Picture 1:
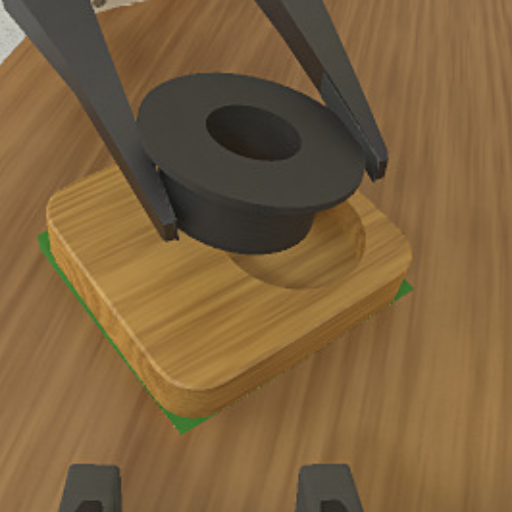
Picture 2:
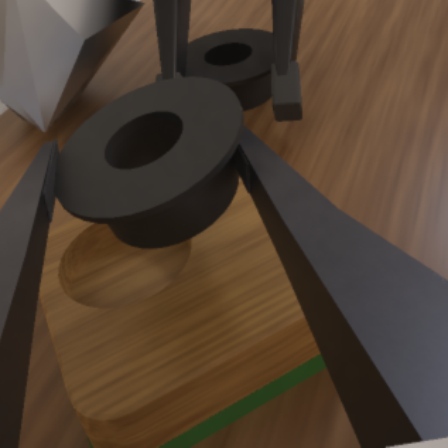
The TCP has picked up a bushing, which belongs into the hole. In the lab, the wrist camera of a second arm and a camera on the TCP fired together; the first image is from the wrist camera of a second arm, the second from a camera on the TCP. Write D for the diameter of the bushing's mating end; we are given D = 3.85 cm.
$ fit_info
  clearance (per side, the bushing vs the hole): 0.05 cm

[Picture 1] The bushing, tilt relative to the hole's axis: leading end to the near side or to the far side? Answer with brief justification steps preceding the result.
Leading end at (235, 198)
10 mm back along its center line: (244, 165)
If it were straight, that would be at (239, 168)
The difference has a component of 5.0 px to the far side
At about 3.03 px/mm, that's 5.0 / 3.03 = 1.7 mm
Its rear end leans asin(1.7 / 10) = 10° that way, so its leading end points to the near side
So: Near side

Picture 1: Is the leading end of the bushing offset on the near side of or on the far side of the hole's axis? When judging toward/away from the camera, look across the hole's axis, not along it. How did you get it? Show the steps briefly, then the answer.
Picture 1: leading end at (235, 198), hole at (292, 228)
Picture 2: leading end at (171, 191), hole at (124, 253)
Let g be the gap along the axis, d the offset away from picture 1's camera, and s the offset to the right in picture 1
s ≈ -15.3 mm
In picture 1 it looks 3.8 mm out along the axis: 0.67 g + 0.74 d + 0.04 s = 3.8
In picture 2 it looks 10.7 mm out along the axis: 0.77 g - 0.49 d + 0.41 s = 10.7
Solving: g = 16.4 mm, d = -8.9 mm
So: Near side

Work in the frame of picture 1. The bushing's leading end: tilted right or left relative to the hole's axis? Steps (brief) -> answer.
Leading end at (235, 198)
10 mm back along its center line: (244, 165)
If it were straight, that would be at (239, 168)
The difference has a component of 4.4 px right
At about 4.39 px/mm, that's 4.4 / 4.39 = 1.0 mm
Its rear end leans asin(1.0 / 10) = 6° that way, so its leading end points left
So: Left
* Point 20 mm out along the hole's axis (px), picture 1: (305, 174)
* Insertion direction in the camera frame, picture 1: [-0.04, 0.63, 0.78]
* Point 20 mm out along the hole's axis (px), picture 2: (104, 197)
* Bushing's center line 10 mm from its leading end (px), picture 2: (157, 165)
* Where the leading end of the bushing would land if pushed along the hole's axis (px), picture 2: (184, 237)
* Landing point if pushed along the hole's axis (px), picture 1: (229, 243)

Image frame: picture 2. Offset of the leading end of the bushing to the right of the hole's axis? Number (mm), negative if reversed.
17.6

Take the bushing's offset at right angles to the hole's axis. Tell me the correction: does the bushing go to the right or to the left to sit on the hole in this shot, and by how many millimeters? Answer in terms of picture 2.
To the left, 17.6 millimeters
